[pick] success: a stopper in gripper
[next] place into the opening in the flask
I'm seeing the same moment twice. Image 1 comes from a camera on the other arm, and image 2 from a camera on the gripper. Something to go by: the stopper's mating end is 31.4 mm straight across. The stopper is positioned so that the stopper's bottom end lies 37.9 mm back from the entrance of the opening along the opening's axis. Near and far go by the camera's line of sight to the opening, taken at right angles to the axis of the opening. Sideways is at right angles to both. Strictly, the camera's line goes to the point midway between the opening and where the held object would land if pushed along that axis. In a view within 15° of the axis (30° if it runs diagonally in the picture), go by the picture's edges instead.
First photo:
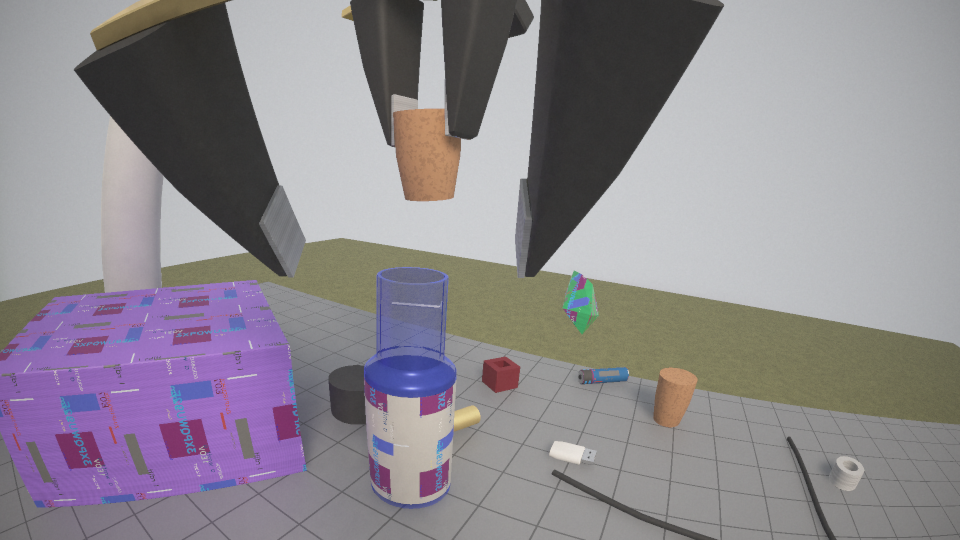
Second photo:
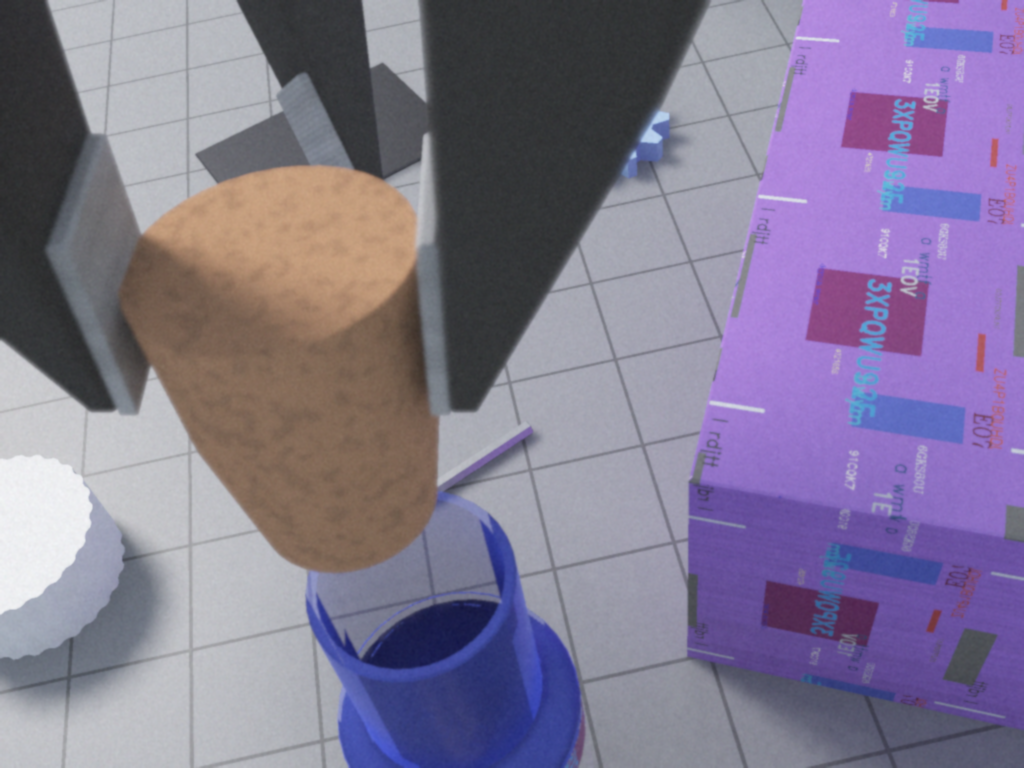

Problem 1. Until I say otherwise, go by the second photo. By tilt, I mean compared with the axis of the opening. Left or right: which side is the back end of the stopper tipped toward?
Right
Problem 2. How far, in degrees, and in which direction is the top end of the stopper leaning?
3° to the right
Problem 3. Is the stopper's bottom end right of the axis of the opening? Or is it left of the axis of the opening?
left
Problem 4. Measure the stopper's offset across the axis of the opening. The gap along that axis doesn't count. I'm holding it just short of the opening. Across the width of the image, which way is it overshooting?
To the left.
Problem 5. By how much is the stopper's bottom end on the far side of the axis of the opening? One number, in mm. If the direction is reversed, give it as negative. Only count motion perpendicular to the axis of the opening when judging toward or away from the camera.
-7.5
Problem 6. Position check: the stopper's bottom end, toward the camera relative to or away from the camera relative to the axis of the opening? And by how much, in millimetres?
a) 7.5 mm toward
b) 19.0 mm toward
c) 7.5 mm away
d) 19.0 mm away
a
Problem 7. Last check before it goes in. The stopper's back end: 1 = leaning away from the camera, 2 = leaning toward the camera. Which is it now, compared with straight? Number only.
1
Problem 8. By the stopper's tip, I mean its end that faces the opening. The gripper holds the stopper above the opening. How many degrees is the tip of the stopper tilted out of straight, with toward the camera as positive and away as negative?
+6°
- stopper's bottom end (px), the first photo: (429, 197)
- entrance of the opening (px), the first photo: (412, 274)
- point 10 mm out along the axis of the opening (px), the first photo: (413, 254)
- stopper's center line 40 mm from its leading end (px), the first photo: (427, 116)
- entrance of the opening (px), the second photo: (410, 579)
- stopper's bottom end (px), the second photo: (349, 500)
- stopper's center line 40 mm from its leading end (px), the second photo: (275, 270)
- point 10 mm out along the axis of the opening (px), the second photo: (398, 549)
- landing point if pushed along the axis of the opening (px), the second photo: (403, 625)
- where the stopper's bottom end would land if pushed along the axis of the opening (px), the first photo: (425, 272)
